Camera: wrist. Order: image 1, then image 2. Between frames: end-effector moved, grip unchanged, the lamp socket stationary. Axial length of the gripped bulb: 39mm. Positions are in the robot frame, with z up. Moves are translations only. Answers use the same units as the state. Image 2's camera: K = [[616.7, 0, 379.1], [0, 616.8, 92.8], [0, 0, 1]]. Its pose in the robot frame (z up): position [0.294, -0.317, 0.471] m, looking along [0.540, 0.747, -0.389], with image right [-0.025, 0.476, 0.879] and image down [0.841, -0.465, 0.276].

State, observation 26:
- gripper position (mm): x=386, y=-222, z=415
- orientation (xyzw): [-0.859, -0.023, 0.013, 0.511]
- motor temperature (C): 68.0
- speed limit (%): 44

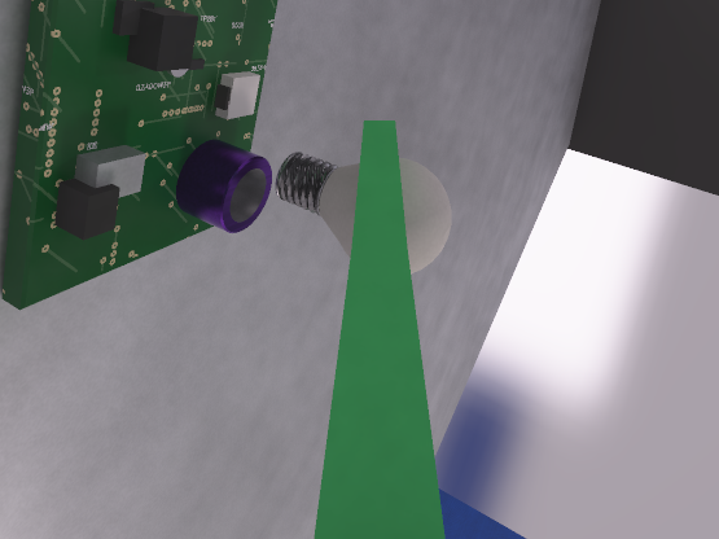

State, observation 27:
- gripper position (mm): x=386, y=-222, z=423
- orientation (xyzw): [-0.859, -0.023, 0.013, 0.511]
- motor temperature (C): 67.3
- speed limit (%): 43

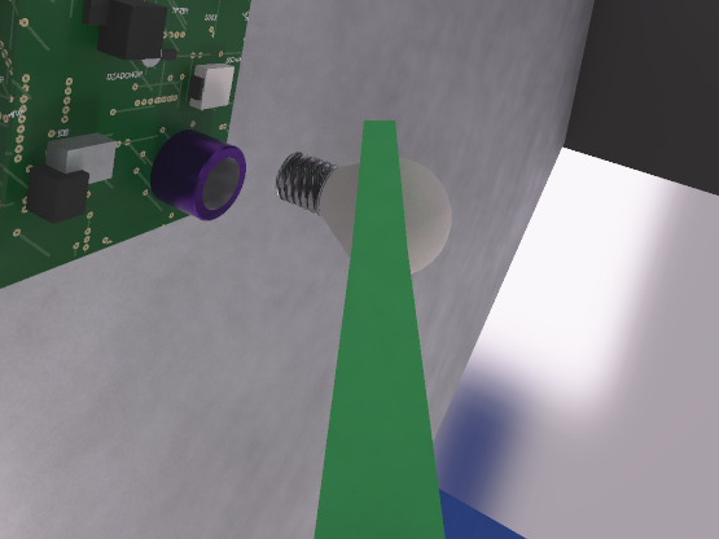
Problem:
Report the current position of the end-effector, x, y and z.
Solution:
x=386, y=-222, z=423
